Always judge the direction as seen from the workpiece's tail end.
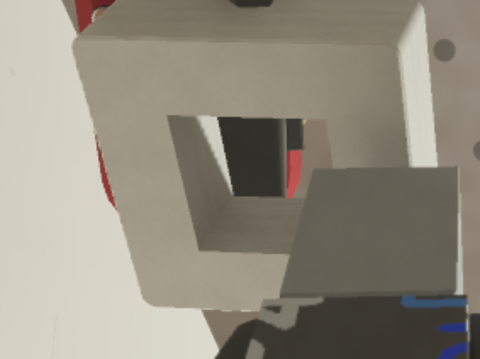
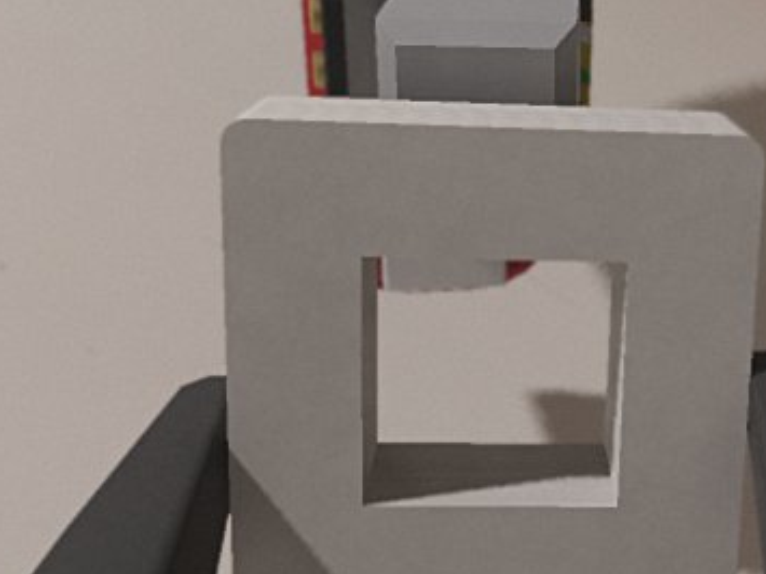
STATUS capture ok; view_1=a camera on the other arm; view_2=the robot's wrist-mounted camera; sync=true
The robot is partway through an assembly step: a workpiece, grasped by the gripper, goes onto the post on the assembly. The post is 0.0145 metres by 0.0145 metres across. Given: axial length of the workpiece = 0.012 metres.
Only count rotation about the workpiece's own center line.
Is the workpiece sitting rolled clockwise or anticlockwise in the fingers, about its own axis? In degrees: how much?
clockwise, 5 degrees

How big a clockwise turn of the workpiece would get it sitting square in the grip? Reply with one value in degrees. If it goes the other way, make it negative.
-5
